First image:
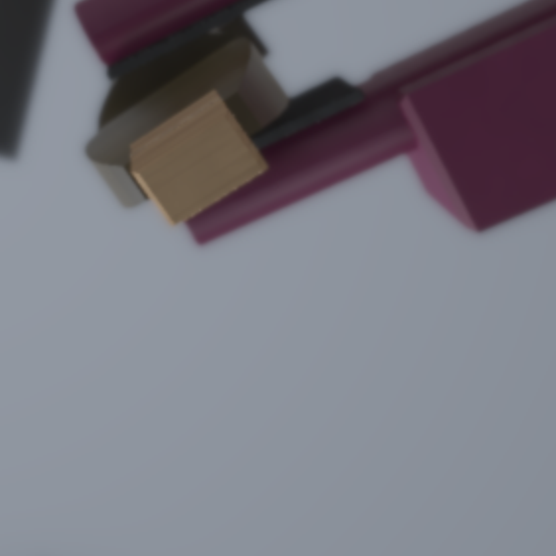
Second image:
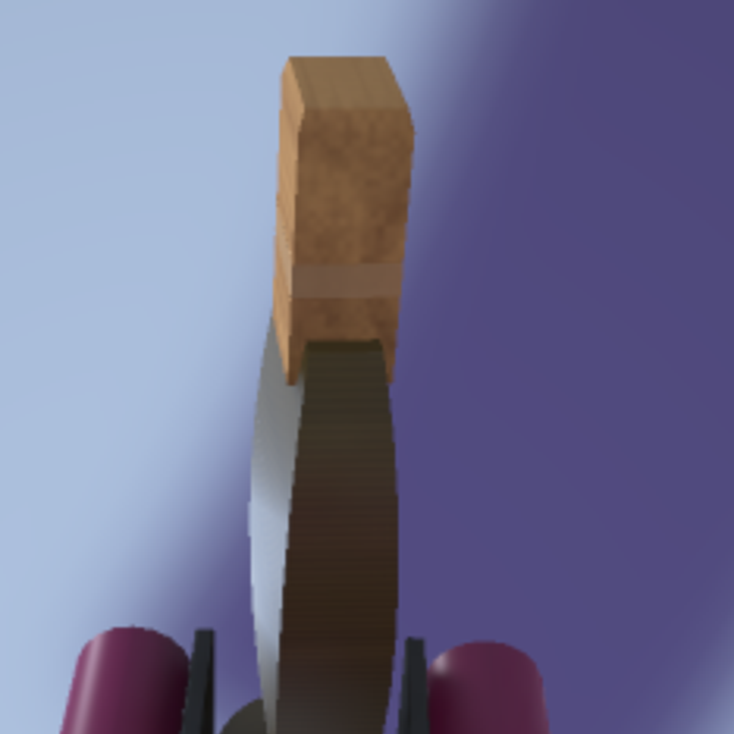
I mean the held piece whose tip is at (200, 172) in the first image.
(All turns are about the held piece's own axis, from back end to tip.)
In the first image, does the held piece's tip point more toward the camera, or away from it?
Toward
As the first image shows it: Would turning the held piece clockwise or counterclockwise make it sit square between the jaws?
Clockwise
